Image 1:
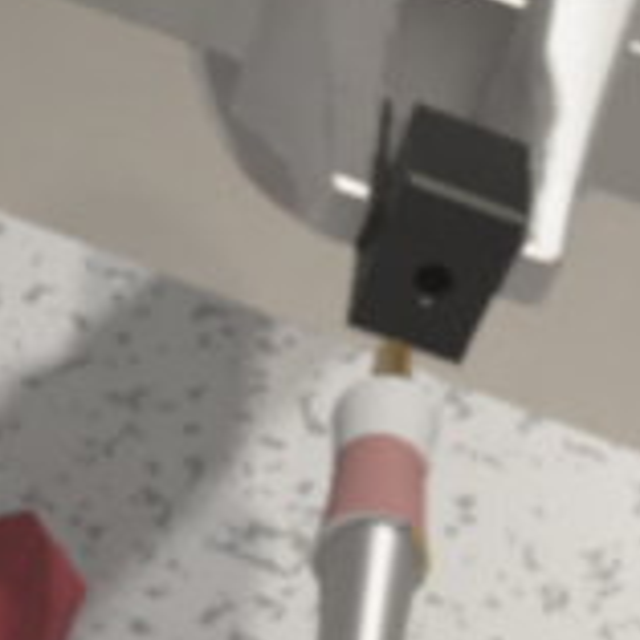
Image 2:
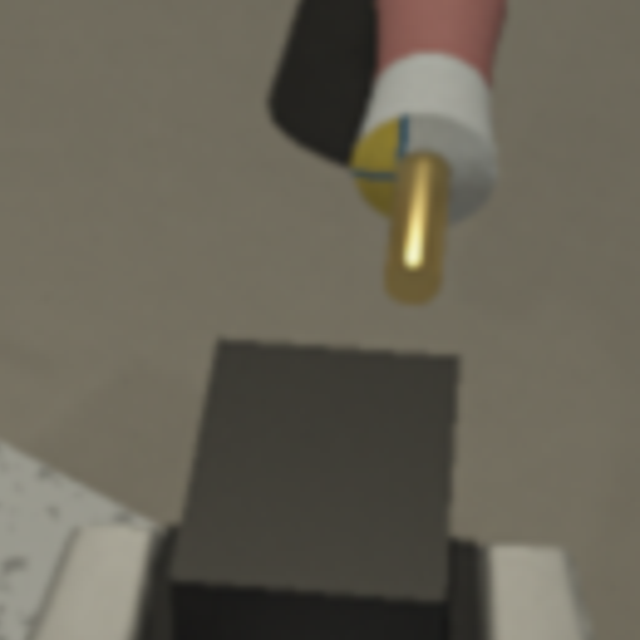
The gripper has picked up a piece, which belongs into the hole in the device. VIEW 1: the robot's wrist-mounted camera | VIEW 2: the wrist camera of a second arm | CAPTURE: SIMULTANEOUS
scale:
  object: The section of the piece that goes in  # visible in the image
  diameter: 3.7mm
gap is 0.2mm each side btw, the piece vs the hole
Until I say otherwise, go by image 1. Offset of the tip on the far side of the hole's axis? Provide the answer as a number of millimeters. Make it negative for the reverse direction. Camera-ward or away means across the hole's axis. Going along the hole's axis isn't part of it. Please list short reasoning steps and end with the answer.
Image 1: tip at (393, 356), hole at (432, 283)
Image 2: tip at (411, 285), hole at (335, 466)
Let g be the gap along the axis, d the offset away from image 1's camera, and s the offset to the right in image 1
s ≈ -3.3 mm
In image 1 it looks 6.7 mm out along the axis: 0.47 g + 0.88 d + 0.02 s = 6.7
In image 2 it looks 11.8 mm out along the axis: 0.72 g - 0.67 d + 0.17 s = 11.8
Solving: g = 16.2 mm, d = -1.0 mm
Final answer: -1.0

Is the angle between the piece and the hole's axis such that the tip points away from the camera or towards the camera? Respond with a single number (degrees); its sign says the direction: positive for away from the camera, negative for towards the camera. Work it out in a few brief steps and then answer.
If it were straight, the piece would be seen about 30° from end-on
It's seen about 30° from end-on
Its rear end leans 30 - 30 = 0°
Final answer: 0

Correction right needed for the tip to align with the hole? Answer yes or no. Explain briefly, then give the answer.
Tip at (393, 356), hole at (432, 283)
Gap along the axis ≈ 16.2 mm
Pushed straight in, it lands at (401, 273)
Its miss has a component of 32.4 px left
Scale that way ≈ 9.92 px/mm
Offset = 32.4 / 9.92 = 3.3 mm
Final answer: Yes

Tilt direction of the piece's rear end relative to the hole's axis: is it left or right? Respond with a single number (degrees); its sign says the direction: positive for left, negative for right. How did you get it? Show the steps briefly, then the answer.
Tip at (393, 356)
30 mm back along its center line: (370, 547)
If it were straight, that would be at (374, 549)
The difference has a component of 3.7 px left
At about 12.41 px/mm, that's 3.7 / 12.41 = 0.3 mm
Its rear end leans asin(0.3 / 30) = 1° that way, so its tip points right
Final answer: 1
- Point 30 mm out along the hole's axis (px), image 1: (421, 449)
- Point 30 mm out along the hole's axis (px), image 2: (374, 147)
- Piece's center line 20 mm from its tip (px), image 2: (432, 98)
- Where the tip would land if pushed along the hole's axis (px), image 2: (394, 471)

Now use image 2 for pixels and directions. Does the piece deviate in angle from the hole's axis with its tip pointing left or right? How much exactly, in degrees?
1° left
